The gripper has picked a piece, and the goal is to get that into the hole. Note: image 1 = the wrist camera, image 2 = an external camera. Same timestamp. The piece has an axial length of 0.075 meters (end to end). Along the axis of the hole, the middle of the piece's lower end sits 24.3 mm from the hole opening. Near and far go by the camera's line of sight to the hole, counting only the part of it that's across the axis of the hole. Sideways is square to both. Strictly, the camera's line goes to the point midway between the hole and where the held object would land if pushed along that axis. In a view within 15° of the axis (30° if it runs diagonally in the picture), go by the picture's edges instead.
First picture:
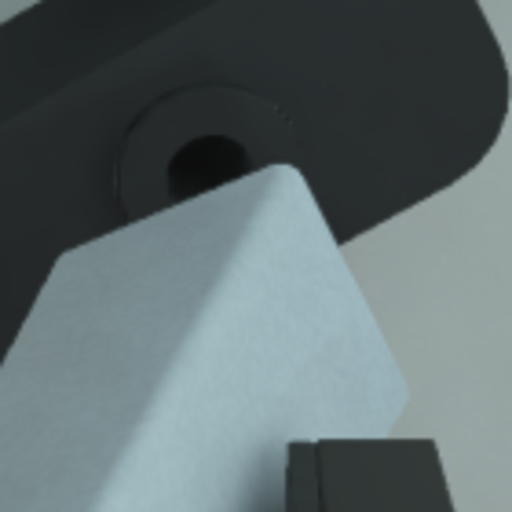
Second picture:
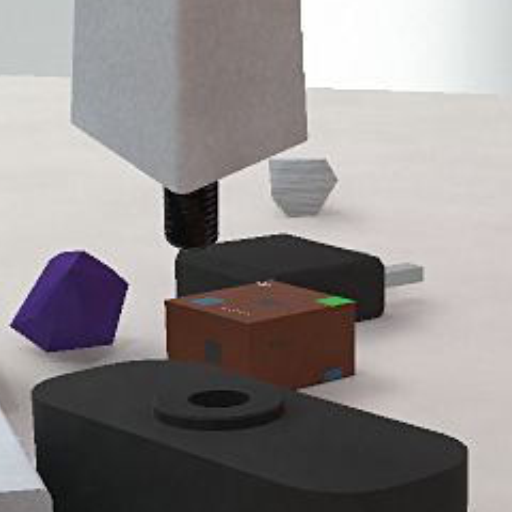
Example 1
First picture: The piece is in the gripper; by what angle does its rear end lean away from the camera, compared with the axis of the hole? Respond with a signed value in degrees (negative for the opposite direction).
-13

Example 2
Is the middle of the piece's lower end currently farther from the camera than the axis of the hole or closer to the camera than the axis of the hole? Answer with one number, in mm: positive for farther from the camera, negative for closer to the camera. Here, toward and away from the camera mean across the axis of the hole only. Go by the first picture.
-2.0

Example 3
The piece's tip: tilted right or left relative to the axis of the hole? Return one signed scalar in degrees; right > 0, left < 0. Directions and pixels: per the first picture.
20

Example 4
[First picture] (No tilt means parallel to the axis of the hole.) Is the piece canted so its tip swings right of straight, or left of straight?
Right

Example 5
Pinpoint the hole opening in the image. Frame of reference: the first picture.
(210, 176)

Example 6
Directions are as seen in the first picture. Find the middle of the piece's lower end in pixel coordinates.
(274, 252)

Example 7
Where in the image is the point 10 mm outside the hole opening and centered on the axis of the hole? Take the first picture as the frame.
(228, 216)

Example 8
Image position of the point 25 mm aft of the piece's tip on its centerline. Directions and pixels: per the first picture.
(212, 365)

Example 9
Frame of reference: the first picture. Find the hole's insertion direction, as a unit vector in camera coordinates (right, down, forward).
[-0.17, -0.55, 0.82]

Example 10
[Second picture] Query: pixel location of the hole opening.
(219, 398)

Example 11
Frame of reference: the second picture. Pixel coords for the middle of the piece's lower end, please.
(191, 236)

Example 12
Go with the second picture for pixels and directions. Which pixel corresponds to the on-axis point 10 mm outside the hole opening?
(216, 333)

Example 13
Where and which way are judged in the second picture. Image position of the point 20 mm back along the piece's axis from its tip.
(190, 115)

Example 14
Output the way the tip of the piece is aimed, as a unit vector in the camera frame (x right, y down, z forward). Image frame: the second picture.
[-0.12, 0.72, 0.68]

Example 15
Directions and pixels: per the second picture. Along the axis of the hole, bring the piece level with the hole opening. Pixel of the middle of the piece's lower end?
(197, 397)

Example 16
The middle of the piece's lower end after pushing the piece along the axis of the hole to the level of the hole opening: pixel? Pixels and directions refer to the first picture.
(227, 150)

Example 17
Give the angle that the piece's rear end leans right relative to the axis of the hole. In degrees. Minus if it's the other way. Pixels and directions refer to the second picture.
1

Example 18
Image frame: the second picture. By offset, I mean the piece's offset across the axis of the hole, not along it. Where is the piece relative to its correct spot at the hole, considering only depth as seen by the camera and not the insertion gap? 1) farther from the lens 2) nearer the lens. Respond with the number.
1

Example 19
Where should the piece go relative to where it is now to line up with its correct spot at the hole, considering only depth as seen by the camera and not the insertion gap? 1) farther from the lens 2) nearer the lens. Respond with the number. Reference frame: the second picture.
2
